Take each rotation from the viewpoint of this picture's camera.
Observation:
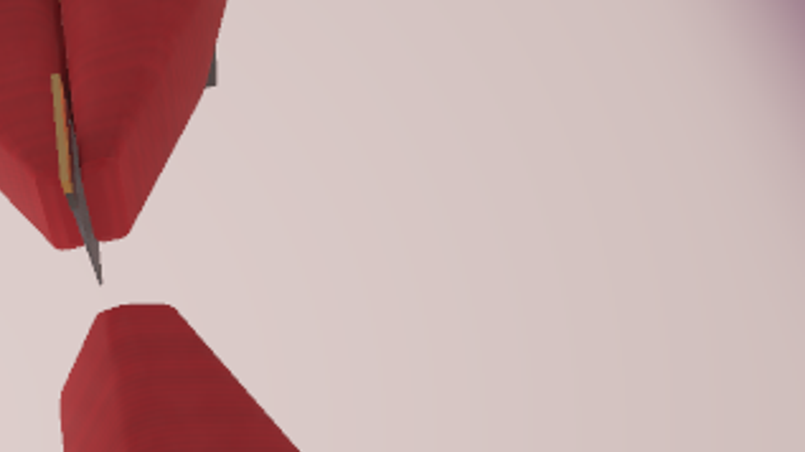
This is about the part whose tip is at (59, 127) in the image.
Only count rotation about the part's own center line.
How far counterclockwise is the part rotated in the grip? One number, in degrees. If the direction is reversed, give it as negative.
-3
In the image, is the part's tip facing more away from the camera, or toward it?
toward
